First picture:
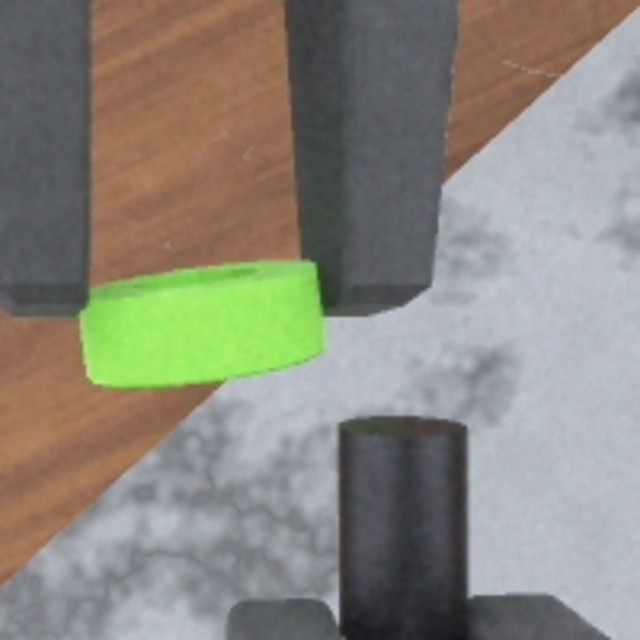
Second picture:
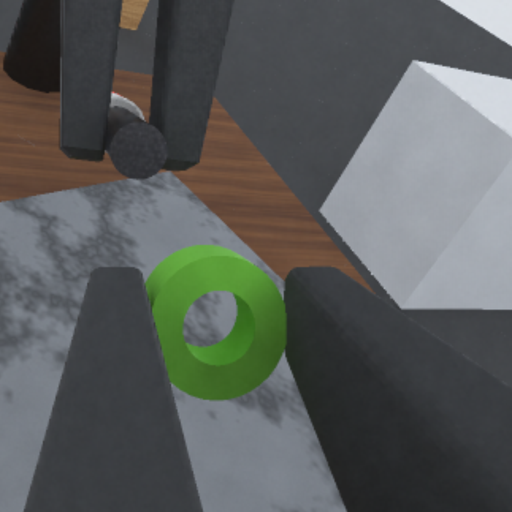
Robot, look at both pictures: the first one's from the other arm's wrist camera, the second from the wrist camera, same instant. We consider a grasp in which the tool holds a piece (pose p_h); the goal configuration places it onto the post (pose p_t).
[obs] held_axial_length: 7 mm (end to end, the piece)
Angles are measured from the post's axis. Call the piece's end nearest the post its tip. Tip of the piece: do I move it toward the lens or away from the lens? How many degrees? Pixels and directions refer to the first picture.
Toward the lens, 2.0°

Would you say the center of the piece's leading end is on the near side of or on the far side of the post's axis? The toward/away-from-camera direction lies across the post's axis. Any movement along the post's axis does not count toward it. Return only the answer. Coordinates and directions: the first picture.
Far side

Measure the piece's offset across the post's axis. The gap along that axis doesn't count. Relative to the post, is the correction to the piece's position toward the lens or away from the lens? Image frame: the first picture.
Toward the lens
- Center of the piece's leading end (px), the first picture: (206, 363)
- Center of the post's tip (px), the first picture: (402, 426)
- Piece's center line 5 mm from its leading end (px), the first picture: (198, 303)
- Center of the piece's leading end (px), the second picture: (203, 311)
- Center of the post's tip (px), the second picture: (138, 150)
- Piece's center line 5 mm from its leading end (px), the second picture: (214, 322)
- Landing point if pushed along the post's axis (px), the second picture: (201, 308)
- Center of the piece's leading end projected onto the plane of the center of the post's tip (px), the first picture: (206, 382)

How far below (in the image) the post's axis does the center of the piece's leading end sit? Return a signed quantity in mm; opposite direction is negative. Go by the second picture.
23.6

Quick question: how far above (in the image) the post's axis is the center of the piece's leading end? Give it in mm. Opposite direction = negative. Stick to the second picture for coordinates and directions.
-23.6
